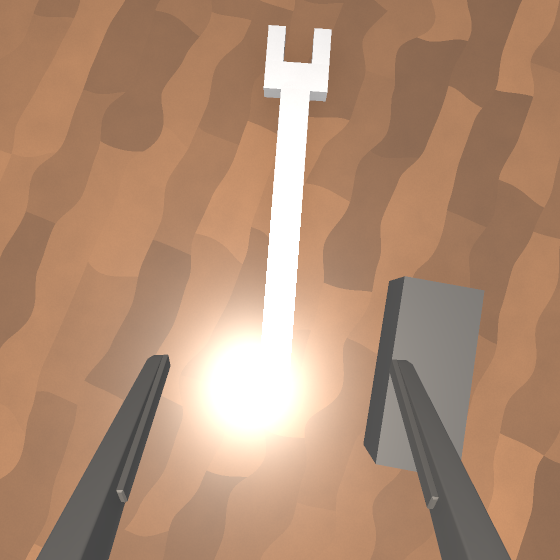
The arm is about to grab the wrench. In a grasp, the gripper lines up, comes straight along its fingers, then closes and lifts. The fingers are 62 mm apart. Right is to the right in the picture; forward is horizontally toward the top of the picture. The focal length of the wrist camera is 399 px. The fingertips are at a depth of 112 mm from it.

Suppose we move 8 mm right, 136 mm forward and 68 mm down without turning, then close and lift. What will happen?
The fingers miss it, and close on air.

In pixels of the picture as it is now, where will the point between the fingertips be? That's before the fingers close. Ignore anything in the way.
[297, 57]

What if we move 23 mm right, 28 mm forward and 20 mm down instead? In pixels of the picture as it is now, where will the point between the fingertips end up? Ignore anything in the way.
[348, 271]
